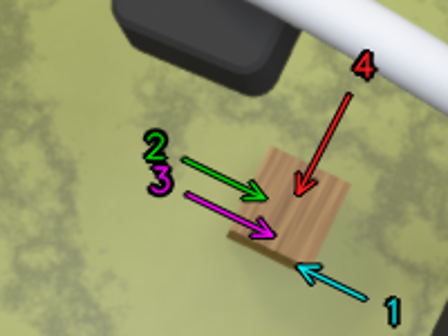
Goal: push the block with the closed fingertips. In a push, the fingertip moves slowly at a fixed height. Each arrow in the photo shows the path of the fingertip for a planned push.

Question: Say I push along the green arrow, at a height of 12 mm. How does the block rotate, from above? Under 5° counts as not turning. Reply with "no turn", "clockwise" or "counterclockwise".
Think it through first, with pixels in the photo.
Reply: The push goes from (184, 159) to (263, 198).
In the photo, it goes mostly right.
The center of mass is at (287, 211).
The push's line passes through the center of mass.
Pushing right, through the center of mass, slides it with almost no turn.
Answer: no turn
